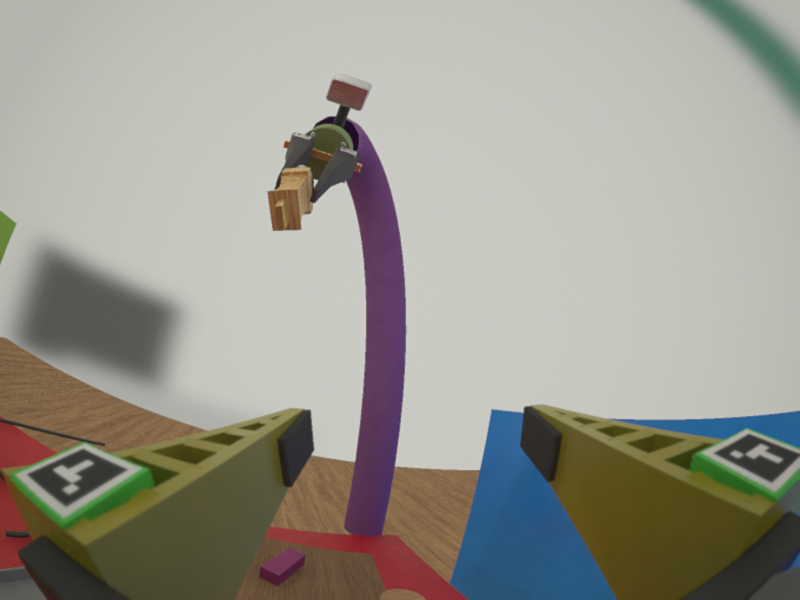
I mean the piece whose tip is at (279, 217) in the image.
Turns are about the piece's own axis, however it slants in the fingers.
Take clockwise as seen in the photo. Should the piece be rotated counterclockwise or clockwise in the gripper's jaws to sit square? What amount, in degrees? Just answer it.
21° clockwise
